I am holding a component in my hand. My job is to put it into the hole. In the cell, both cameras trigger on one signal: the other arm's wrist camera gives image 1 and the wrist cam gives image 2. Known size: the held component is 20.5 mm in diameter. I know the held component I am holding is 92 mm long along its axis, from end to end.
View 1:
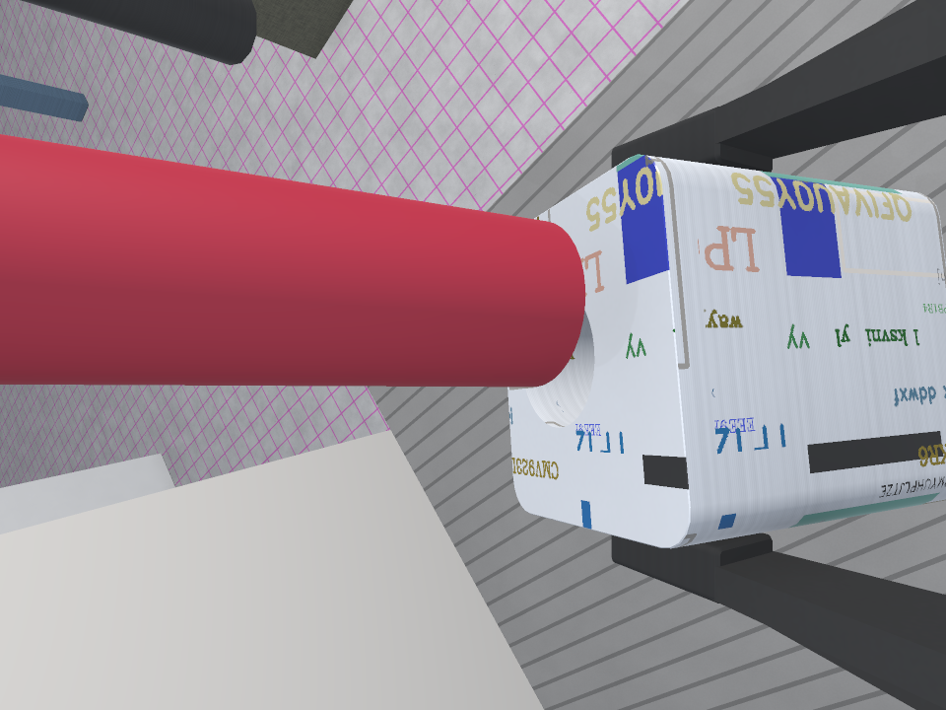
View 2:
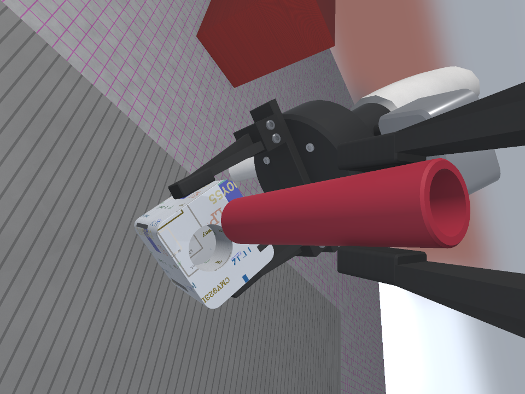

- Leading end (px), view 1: [533, 304]
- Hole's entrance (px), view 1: [553, 356]
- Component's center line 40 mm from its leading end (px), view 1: [178, 276]
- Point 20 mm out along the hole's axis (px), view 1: [430, 359]
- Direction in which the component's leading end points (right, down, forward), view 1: [0.88, 0.03, 0.48]
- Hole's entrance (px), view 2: [211, 247]
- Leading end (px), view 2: [241, 220]
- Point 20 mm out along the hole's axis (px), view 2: [230, 253]
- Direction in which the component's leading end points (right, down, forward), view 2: [-0.56, 0.10, 0.82]
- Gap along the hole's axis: 11.4 mm
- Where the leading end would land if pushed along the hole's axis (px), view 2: [230, 219]
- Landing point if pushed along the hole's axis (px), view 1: [609, 306]

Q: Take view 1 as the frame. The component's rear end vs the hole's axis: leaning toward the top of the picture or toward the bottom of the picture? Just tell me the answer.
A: Up

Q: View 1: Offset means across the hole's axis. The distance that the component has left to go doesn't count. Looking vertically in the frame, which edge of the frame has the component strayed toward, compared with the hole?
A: The top edge

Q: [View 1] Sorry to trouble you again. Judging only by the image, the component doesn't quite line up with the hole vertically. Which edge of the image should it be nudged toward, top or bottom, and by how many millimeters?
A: Bottom, 7.1 mm

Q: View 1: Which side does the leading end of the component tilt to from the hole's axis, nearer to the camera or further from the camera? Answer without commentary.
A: Further

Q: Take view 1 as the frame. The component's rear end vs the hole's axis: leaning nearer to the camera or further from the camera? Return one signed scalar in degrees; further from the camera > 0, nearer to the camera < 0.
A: -5

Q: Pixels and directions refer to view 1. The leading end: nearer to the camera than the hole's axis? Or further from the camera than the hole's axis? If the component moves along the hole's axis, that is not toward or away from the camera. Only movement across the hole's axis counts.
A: Nearer

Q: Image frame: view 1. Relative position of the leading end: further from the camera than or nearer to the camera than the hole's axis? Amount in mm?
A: Nearer, 14.2 mm

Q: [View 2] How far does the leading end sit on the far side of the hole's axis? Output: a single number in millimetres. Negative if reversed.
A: 7.0

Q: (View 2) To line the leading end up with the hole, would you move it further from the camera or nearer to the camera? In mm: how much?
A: Nearer, 7.0 mm
